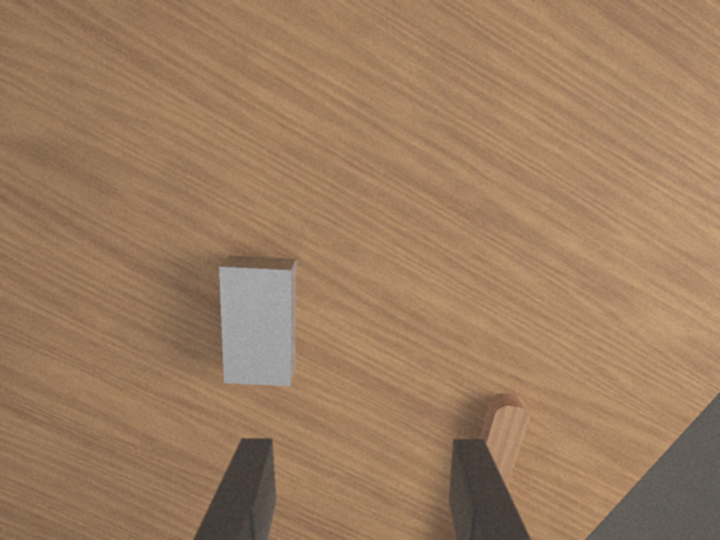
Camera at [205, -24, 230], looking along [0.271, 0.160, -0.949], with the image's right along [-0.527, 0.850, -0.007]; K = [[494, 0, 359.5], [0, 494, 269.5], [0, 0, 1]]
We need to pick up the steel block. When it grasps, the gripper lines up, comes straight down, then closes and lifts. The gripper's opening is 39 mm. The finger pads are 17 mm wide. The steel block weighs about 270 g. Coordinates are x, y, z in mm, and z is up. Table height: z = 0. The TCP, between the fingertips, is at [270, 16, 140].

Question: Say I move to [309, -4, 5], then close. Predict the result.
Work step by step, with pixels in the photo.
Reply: Open fingertips: [247, 315] and [326, 315]
Their height above the table: 5 mm
Way in: a finger hits the steel block at [242, 341].
Answer: A finger hits the steel block on the way in.

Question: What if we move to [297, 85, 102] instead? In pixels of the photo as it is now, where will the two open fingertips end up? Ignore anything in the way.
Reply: [437, 536] and [554, 537]

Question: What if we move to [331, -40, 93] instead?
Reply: [60, 423] and [179, 423]
